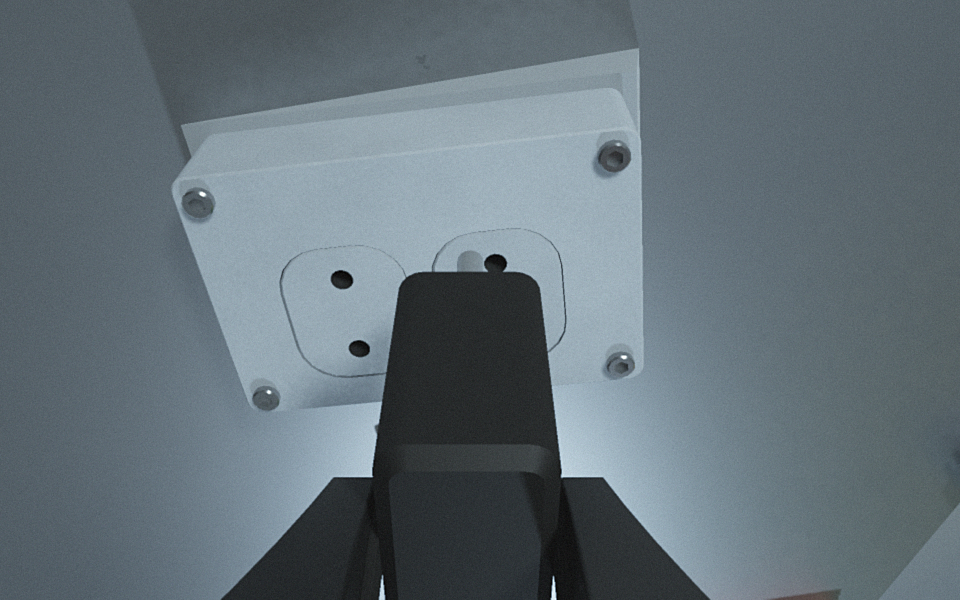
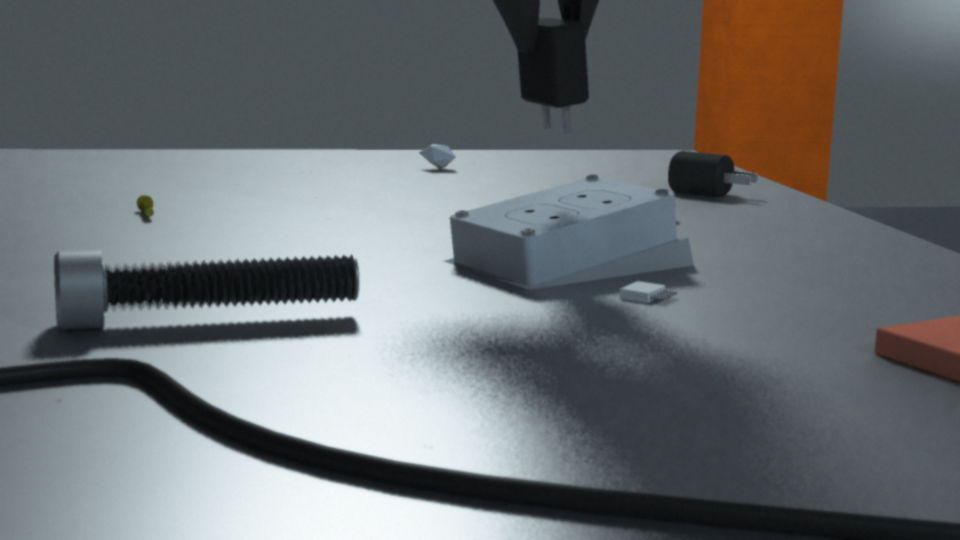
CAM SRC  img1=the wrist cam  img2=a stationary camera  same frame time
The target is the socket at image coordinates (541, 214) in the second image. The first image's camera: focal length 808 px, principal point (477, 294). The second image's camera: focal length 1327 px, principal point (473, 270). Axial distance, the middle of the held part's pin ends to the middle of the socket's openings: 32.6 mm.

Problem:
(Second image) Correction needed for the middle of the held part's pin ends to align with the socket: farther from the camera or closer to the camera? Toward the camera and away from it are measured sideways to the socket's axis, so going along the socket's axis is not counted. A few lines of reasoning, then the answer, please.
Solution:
The second image: tip at (557, 131), socket at (541, 214)
The first image: tip at (470, 306), socket at (350, 315)
Let g be the gap along the axis, d the offset away from the second image's camera, and s the offset to the right in the second image
s ≈ 10.6 mm
In the second image it looks 40.7 mm out along the axis: 0.96 g + 0.26 d = 40.7
In the first image it looks -5.9 mm out along the axis: 0.59 g - 0.78 d + 0.22 s = -5.9
Solving: g = 32.8 mm, d = 35.4 mm
Answer: Closer
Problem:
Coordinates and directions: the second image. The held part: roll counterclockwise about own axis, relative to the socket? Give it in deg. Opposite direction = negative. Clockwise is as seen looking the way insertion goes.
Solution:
-7
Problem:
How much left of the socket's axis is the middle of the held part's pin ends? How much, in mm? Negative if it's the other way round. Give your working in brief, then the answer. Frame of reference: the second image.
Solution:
Tip at (557, 131), socket at (541, 214)
Gap along the axis ≈ 32.6 mm
Pushed straight in, it lands at (561, 194)
Its miss has a component of 21.4 px right
Scale that way ≈ 2.02 px/mm
Offset = 21.4 / 2.02 = 10.6 mm
Answer: -10.6
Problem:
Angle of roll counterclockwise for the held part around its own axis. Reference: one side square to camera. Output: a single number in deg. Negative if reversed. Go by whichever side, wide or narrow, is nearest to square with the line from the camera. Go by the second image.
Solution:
32
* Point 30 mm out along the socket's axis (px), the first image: (330, 403)
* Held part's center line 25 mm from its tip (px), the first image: (469, 401)
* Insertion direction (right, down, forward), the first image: [0.00, -0.55, 0.83]
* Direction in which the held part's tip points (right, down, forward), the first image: [0.00, -0.55, 0.83]
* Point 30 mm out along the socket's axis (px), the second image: (537, 153)
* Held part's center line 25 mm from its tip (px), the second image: (553, 82)
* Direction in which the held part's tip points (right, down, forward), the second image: [0.09, 0.95, 0.30]
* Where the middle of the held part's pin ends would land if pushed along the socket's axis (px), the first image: (471, 218)
